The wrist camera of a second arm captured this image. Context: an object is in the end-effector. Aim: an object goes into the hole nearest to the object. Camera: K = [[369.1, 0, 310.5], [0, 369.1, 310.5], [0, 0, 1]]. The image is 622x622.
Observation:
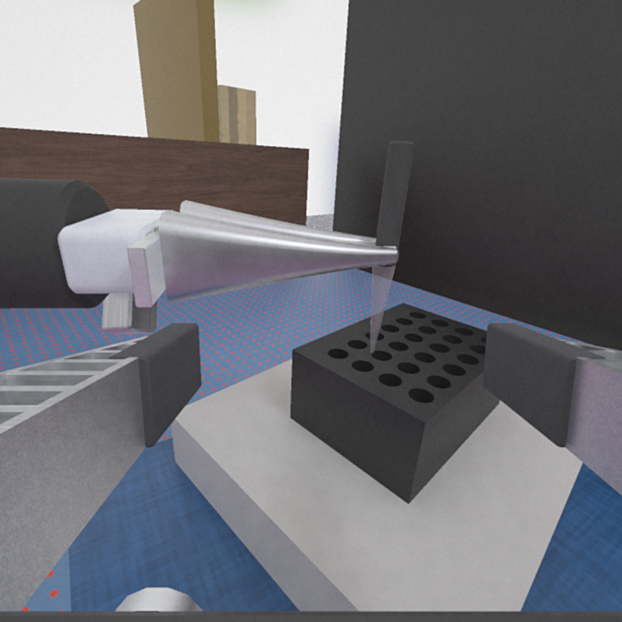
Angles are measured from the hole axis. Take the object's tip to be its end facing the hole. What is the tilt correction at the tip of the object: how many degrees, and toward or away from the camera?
3° away from the camera
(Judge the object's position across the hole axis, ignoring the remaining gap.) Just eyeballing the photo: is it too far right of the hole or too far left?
It's too far right.
